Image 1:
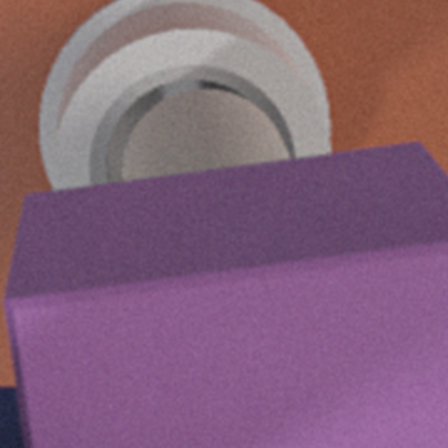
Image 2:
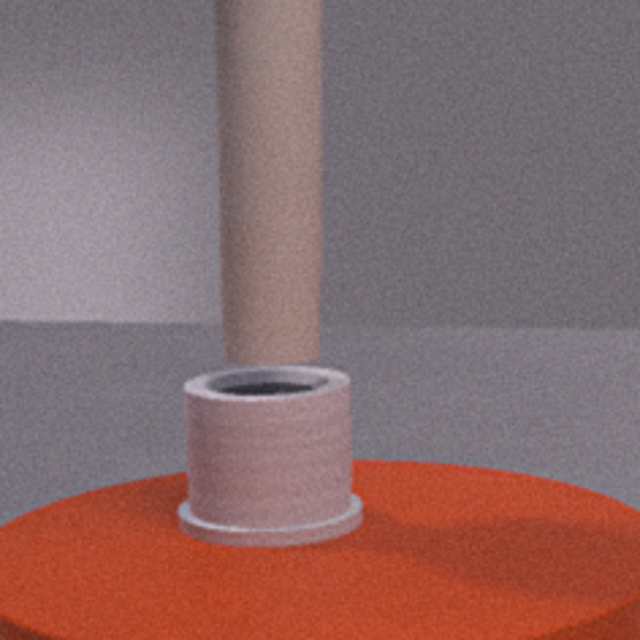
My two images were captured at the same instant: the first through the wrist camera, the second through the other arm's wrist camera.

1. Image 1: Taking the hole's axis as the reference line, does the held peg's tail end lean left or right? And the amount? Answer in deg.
0°

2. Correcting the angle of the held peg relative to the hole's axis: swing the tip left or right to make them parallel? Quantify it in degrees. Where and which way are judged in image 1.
0°

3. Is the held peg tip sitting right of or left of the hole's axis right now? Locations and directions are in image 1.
right

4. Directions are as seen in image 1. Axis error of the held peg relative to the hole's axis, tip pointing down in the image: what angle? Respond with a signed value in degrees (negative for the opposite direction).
1

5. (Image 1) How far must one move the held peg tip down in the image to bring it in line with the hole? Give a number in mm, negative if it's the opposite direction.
0.6
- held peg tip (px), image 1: x=205, y=170
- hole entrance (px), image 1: x=192, y=167
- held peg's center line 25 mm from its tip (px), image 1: x=216, y=223
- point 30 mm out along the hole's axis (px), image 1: x=207, y=236
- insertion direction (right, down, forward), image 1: [0.00, -0.16, 0.99]
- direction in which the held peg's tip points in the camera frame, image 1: [0.01, -0.14, 0.99]
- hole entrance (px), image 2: x=266, y=382
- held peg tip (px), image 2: x=271, y=356
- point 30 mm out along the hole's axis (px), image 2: x=261, y=193
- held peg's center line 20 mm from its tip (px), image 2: x=270, y=230
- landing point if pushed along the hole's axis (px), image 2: x=272, y=383
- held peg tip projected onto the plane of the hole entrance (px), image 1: x=203, y=161

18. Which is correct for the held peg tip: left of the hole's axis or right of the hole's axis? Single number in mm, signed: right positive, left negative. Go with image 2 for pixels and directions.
0.9
